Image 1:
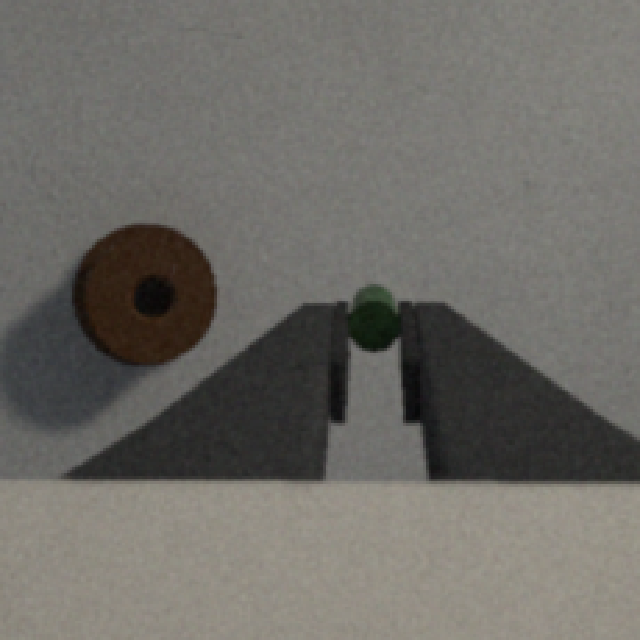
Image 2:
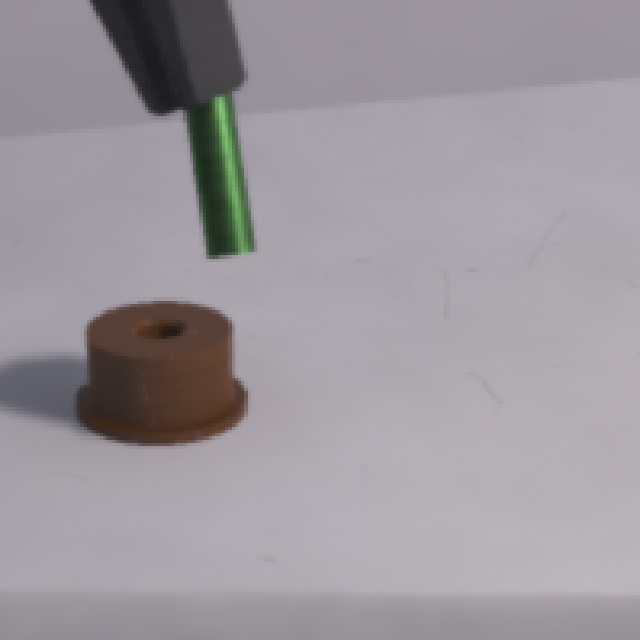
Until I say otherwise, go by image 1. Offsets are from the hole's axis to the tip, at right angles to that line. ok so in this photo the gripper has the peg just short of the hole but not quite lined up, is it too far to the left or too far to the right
too far to the right
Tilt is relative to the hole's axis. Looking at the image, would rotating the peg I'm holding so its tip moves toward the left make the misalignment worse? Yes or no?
No
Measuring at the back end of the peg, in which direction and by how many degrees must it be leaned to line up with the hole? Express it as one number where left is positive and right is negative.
-20°
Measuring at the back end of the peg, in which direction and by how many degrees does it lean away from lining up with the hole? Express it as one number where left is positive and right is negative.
+20°
